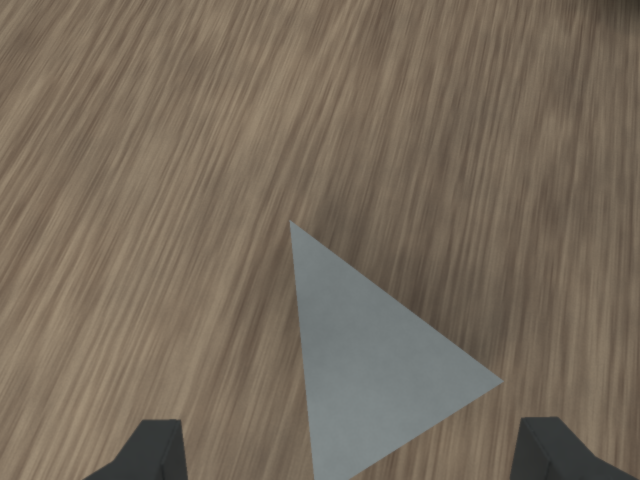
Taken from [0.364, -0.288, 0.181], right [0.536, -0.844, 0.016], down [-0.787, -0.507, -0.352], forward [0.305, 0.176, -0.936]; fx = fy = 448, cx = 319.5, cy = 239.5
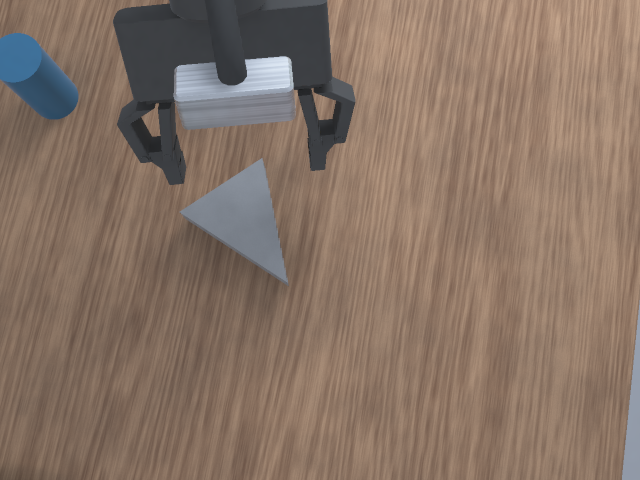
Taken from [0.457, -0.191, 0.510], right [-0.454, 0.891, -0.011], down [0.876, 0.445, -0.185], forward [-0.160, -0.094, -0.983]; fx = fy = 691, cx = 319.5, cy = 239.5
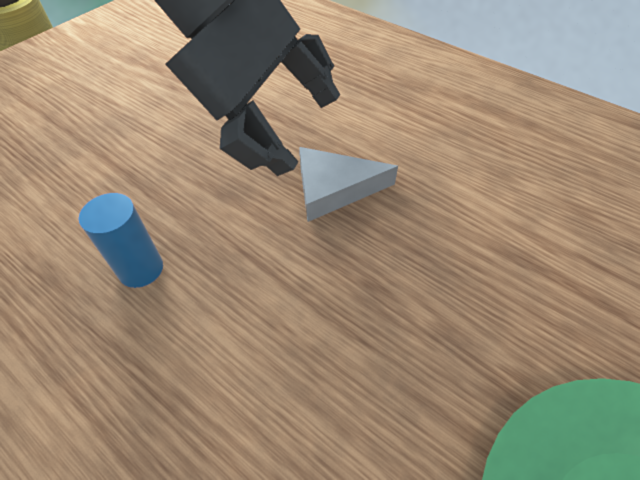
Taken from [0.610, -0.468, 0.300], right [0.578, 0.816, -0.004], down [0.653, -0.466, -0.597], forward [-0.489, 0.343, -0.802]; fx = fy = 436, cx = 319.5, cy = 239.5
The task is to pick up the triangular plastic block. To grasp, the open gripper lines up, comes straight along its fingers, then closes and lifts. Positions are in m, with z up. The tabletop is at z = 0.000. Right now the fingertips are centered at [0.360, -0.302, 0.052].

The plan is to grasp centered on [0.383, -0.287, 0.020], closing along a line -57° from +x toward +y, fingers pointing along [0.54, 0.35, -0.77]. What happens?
A finger hits the triangular plastic block on the way in.
